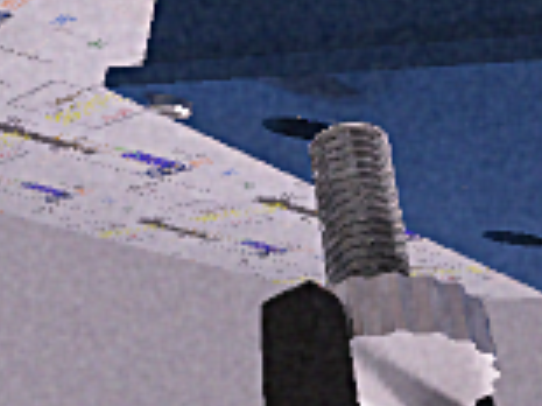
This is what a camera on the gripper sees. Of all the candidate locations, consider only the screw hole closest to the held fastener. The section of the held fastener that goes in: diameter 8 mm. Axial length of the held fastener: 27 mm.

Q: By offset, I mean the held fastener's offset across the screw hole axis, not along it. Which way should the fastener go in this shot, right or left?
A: It should go left.
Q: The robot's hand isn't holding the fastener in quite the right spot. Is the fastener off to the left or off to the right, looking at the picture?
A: It's off to the right.
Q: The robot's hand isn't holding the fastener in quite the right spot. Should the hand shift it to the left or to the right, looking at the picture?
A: It should shift it to the left.
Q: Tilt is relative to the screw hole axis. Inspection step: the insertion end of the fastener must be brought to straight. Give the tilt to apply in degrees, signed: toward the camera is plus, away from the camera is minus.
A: 25°
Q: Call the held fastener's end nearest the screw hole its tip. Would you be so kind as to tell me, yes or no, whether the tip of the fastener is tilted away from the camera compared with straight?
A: Yes
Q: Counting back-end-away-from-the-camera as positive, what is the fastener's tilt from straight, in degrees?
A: -25 degrees
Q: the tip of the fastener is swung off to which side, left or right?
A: left
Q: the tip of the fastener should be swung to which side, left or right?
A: right
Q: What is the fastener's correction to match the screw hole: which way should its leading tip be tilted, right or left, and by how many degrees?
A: Right, 13 degrees
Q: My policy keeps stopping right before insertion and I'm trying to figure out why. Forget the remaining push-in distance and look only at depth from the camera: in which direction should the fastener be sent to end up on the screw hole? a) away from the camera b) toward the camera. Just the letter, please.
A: a
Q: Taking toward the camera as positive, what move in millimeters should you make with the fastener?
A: -14.4 mm
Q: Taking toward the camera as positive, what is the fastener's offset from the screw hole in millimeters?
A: 14.4 mm
